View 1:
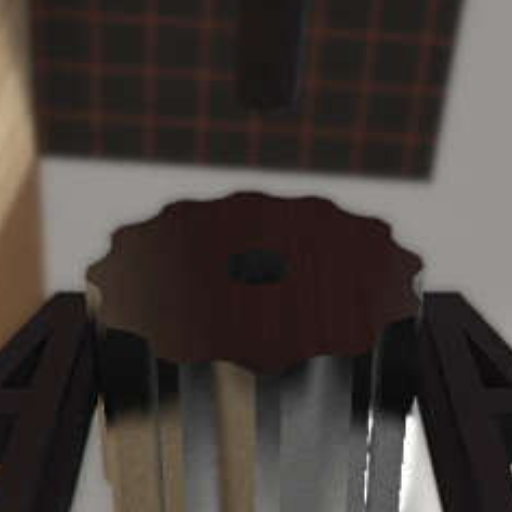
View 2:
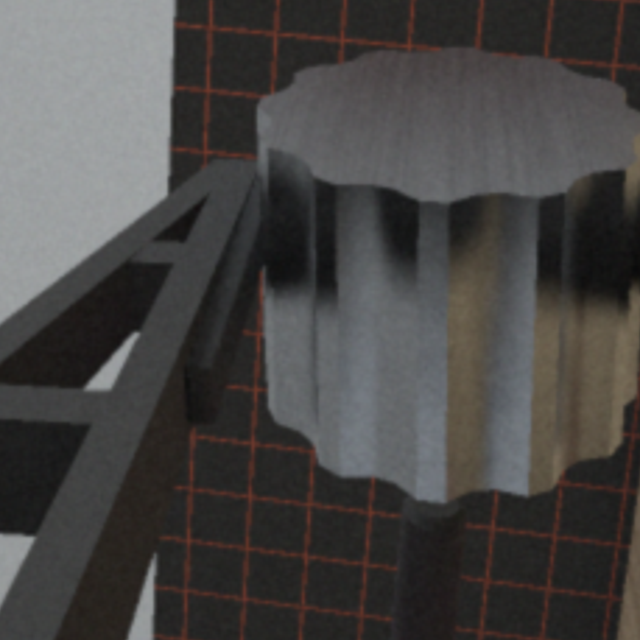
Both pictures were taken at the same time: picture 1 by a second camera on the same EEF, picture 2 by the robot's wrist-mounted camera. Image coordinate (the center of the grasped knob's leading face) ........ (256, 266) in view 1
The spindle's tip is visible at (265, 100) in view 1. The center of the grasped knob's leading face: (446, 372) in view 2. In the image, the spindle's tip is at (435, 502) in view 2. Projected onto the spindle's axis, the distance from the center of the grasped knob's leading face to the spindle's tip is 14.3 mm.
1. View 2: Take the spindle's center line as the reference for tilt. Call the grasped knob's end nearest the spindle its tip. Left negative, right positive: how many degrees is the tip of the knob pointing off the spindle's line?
4.0°
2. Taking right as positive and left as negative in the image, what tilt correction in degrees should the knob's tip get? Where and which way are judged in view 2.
-4.0°
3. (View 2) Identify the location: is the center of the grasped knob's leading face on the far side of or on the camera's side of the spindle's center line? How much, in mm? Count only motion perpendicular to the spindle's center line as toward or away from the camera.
camera's side, 4 mm
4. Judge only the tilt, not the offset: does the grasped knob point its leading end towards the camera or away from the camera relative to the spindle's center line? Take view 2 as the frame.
away
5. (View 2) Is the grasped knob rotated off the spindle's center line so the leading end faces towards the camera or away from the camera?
away
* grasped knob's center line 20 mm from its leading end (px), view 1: (256, 443)
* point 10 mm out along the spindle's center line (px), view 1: (256, 199)
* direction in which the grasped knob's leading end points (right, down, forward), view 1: [0.00, -0.91, -0.43]
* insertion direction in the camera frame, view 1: [0.07, -0.85, -0.53]
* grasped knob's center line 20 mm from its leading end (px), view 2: (449, 145)
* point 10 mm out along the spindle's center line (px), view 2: (445, 395)
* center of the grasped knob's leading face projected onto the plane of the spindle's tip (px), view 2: (431, 532)
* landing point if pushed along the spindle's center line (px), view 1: (268, 125)
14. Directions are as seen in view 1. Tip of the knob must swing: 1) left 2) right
2
